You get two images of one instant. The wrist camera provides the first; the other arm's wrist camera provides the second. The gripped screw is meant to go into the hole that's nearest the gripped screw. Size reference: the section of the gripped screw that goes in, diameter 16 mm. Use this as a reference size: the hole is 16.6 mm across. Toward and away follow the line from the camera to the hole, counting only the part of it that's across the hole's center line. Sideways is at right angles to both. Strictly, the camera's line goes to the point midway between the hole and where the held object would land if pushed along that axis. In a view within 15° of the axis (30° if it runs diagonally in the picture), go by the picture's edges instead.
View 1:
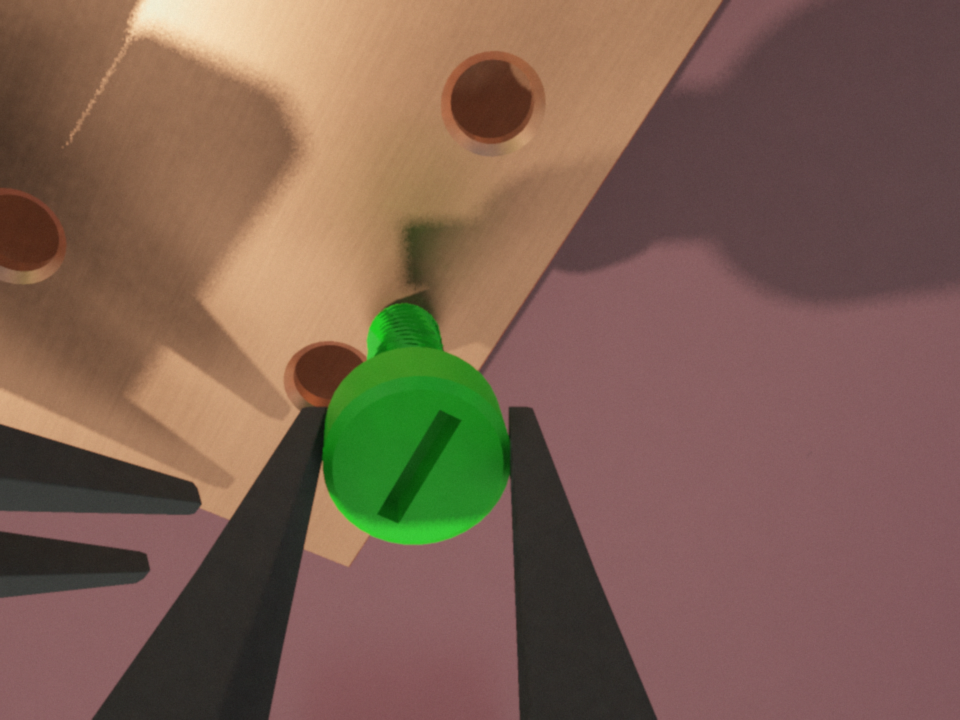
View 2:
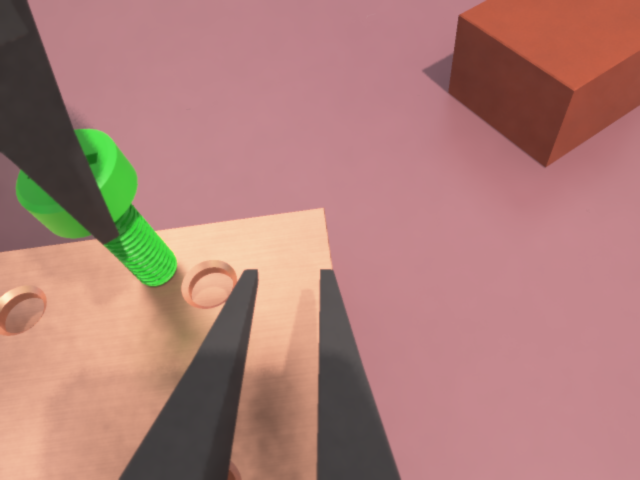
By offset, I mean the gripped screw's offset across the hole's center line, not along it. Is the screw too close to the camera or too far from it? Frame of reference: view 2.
Too far
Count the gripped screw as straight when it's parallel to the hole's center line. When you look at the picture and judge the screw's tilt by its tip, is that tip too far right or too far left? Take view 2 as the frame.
The tip is too far right.
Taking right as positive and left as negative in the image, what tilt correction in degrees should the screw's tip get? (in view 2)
-7°
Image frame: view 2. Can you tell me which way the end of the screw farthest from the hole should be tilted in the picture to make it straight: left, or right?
Right
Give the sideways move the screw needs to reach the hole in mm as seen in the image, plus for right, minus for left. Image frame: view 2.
+13 mm
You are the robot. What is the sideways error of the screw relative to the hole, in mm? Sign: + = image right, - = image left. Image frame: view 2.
-13 mm
